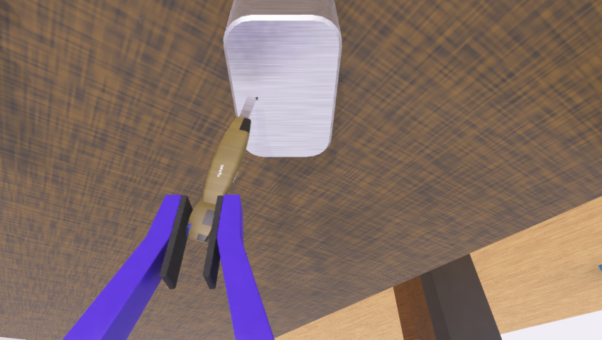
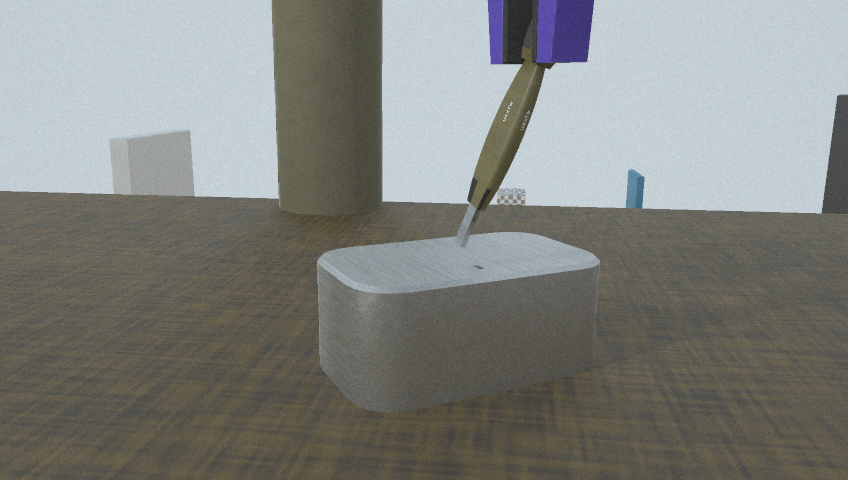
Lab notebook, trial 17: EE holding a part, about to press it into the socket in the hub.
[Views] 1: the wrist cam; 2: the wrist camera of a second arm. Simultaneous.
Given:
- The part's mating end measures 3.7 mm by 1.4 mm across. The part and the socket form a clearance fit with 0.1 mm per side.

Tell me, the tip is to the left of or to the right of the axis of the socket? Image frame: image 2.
left
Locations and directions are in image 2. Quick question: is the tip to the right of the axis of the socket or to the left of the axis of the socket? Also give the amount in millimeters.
5.1 mm left
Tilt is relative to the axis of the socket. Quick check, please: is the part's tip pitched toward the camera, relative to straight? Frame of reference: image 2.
No
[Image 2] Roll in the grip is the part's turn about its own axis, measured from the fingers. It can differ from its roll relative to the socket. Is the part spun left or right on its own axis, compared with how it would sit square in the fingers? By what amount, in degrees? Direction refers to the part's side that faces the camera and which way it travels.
Unclear from this view: somewhere between 4° left and 24° right. A closer look or another angle would help.
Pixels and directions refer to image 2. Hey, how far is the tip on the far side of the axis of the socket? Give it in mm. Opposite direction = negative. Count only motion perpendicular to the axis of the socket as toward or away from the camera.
-2.5
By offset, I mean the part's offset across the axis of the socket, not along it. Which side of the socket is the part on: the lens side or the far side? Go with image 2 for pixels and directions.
the lens side
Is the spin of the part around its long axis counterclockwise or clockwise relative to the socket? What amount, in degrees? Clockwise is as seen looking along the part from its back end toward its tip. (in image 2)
Can't tell exactly from this view: probably between 26° clockwise and 3° counterclockwise. A closer look or another angle would help.
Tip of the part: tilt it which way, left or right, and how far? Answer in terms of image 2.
21° to the right
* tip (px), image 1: x=251, y=97
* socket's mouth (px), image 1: x=253, y=98
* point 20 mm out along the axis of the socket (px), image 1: x=249, y=129
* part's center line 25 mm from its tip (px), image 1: x=232, y=148
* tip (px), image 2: x=459, y=244
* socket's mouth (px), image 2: x=478, y=267
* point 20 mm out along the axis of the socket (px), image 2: x=480, y=192
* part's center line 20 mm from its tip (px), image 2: x=488, y=174
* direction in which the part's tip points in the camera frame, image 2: [-0.35, 0.88, 0.32]
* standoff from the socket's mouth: 6.7 mm
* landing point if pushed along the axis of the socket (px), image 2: x=459, y=269
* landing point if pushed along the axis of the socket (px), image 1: x=253, y=87
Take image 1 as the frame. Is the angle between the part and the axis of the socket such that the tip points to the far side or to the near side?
near side
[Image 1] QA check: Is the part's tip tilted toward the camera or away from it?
The tip is tilted 18° toward the camera.
